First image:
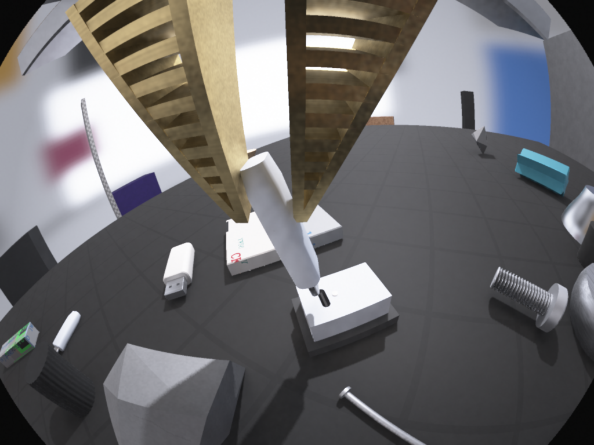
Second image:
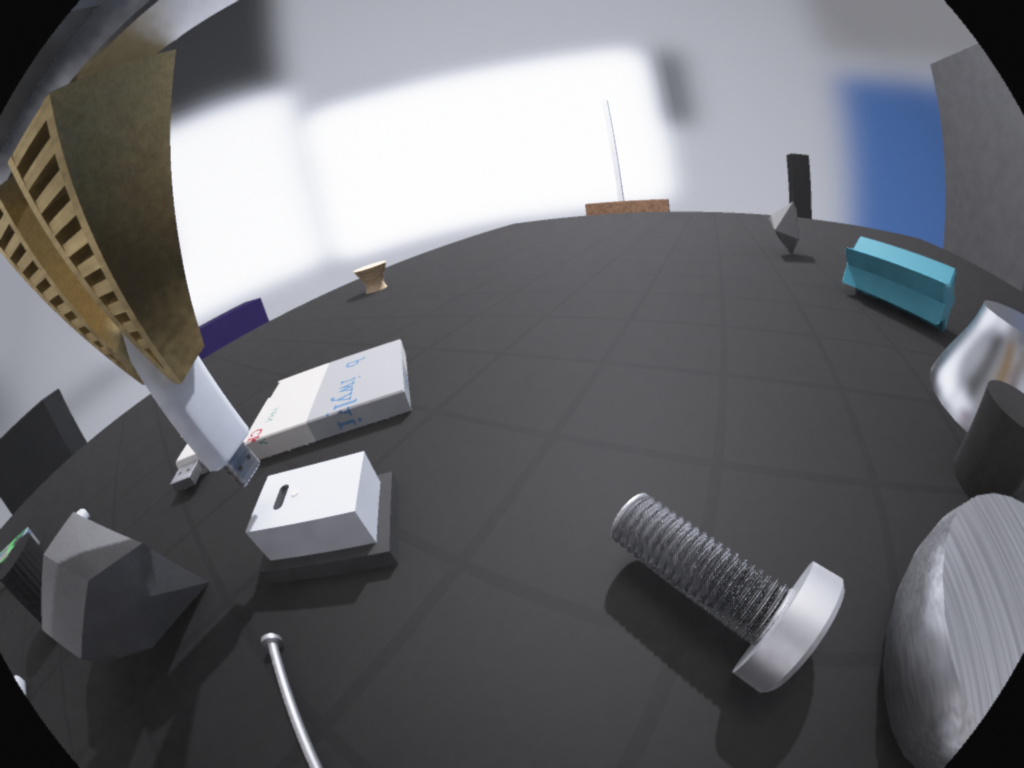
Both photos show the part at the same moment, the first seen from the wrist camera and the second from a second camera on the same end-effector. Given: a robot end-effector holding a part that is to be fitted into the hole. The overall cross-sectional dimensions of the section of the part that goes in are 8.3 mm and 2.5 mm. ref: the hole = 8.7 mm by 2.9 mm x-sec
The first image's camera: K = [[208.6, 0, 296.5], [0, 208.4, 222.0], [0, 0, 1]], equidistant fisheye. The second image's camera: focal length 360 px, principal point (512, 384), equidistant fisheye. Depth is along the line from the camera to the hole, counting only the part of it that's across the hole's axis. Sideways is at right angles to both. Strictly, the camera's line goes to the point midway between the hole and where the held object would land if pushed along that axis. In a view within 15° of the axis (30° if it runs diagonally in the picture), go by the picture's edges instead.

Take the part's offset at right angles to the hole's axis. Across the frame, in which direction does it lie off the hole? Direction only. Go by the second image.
left
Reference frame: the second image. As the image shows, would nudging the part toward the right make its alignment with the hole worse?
No
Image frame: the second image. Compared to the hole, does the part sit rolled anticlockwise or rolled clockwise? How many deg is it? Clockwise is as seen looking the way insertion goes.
13° clockwise
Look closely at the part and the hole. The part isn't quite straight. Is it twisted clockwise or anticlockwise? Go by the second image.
clockwise
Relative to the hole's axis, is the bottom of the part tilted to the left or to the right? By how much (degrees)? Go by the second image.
8° right
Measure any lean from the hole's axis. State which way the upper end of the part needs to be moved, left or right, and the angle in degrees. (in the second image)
Right, 8 degrees
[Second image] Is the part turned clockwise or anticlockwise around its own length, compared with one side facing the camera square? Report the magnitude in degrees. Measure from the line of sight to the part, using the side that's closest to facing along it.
32° anticlockwise
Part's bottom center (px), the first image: (314, 286)
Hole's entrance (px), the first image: (323, 297)
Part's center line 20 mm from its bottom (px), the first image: (290, 237)
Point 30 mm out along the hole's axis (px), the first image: (311, 222)
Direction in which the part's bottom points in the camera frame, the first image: [0.35, 0.79, 0.50]
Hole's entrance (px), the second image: (281, 496)
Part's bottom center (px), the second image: (251, 474)
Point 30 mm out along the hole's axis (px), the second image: (213, 383)
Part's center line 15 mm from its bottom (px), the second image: (207, 421)
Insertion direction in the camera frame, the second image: [0.18, 0.86, 0.48]
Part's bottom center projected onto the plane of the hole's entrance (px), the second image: (271, 503)
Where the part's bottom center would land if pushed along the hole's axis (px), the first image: (318, 303)
